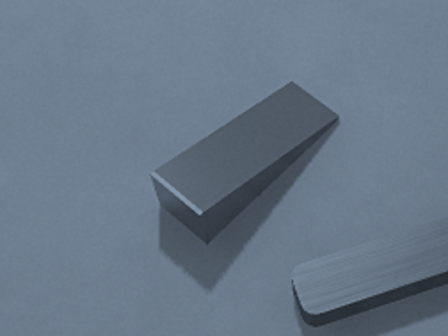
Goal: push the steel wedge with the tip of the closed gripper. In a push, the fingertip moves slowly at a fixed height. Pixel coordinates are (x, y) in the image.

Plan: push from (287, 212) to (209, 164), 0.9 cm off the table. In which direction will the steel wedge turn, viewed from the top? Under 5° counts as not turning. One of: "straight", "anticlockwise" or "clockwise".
clockwise
